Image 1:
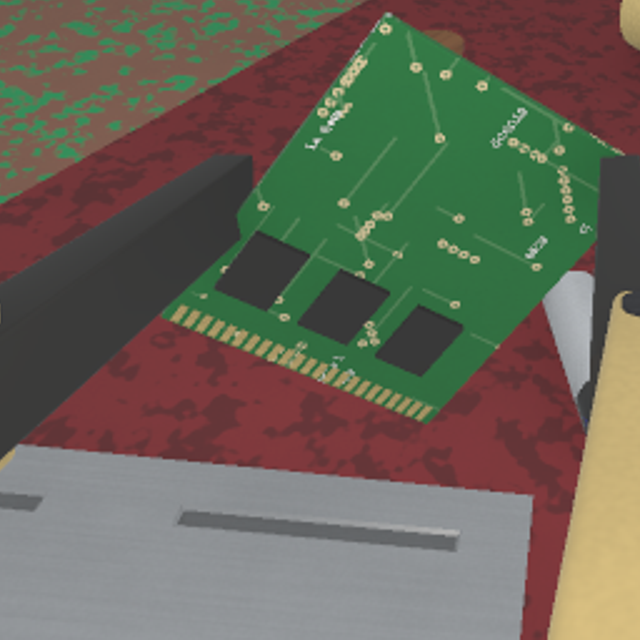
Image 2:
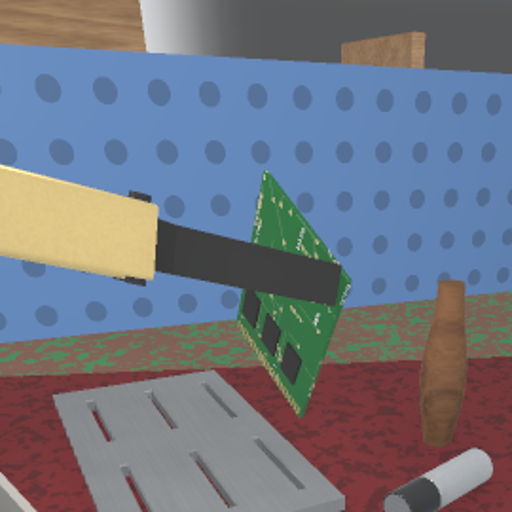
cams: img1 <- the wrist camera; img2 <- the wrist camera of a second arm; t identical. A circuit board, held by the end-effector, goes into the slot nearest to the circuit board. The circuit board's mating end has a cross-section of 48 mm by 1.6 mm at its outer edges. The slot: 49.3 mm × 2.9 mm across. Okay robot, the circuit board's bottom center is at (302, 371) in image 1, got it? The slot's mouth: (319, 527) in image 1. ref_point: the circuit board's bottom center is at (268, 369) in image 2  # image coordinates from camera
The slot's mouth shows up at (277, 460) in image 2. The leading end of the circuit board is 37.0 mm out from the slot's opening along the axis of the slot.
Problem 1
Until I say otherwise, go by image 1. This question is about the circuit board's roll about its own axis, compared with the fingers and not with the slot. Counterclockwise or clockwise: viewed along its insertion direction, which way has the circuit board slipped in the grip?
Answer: It has slipped counterclockwise in the grip.
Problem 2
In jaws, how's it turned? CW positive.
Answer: -11°
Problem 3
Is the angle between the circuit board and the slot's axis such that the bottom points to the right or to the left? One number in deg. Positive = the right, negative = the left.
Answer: -30
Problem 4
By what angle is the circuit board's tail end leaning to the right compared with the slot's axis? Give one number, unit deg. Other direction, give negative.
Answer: 30
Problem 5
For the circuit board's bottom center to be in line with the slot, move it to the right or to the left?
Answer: Right
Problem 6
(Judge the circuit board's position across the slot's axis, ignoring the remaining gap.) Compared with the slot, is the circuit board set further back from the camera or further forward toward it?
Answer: Further back
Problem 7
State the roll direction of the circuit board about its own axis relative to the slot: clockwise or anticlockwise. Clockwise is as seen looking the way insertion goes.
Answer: Anticlockwise
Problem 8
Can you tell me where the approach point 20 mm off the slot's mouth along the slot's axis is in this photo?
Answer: (320, 447)
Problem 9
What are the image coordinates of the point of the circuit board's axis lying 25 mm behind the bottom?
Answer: (386, 270)
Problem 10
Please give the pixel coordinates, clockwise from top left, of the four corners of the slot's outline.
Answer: (183, 507), (456, 533), (454, 548), (176, 521)
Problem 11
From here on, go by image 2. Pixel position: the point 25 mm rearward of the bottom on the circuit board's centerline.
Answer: (281, 319)
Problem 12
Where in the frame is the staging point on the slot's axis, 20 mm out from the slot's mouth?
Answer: (274, 415)
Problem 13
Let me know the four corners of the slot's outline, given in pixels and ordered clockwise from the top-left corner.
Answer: (251, 438), (258, 436), (306, 487), (299, 488)
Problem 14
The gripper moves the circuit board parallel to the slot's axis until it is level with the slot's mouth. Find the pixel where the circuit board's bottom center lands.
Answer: (274, 457)
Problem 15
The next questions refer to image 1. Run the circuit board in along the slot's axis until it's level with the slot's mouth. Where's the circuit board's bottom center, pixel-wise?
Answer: (302, 526)
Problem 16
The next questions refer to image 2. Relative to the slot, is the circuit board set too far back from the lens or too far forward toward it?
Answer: Too far back from the lens, 2.9 mm.
